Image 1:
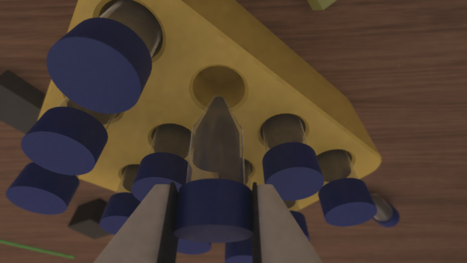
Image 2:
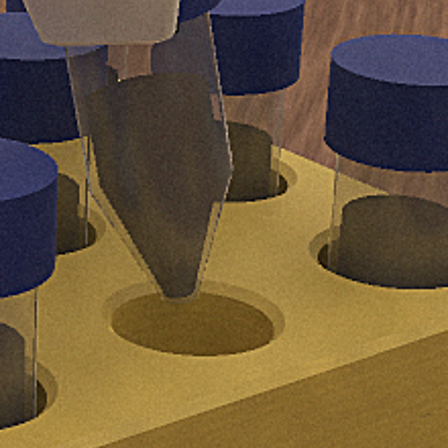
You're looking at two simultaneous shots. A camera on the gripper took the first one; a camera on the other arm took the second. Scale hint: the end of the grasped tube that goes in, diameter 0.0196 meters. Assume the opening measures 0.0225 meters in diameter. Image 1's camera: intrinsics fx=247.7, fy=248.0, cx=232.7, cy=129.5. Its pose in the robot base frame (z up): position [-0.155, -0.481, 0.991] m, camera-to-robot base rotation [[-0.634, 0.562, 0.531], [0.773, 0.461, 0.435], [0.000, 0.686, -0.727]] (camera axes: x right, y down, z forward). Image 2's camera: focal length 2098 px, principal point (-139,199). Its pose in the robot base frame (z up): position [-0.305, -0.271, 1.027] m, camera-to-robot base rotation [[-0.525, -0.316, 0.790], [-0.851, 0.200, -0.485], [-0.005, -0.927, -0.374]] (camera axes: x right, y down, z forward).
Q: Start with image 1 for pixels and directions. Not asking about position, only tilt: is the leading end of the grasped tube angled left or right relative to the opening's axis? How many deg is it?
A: 1.4° left
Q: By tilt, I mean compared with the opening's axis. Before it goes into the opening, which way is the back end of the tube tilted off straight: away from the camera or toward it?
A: The back end is tilted 11.6° away from the camera.
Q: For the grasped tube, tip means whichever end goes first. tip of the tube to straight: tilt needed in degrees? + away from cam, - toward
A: +11.6°
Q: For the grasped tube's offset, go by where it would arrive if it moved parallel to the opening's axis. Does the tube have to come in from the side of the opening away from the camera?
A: Yes
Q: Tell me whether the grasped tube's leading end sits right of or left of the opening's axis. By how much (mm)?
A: 0.2 mm right
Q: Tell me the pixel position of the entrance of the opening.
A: (218,91)
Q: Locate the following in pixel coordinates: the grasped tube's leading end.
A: (218,98)
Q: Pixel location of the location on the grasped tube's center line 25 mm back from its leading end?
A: (216,149)
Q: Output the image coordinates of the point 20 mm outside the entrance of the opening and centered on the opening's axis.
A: (216,122)
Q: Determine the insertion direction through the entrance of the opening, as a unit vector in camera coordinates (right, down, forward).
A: [0.00, -0.69, 0.73]
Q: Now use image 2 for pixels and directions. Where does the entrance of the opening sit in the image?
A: (192,315)
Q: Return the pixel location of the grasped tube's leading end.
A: (180,297)
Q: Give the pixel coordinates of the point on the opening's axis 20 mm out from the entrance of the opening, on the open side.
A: (200,181)
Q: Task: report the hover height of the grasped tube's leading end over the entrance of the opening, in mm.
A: 2.5
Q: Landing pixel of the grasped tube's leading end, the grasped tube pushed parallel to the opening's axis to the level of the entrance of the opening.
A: (179,314)
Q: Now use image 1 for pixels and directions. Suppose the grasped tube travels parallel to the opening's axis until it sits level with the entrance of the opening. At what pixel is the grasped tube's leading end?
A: (219,94)
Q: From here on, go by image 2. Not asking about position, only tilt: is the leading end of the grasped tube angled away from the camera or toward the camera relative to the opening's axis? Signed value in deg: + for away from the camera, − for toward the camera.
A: -1.7
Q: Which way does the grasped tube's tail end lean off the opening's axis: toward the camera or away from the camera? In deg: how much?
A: 1.7° away
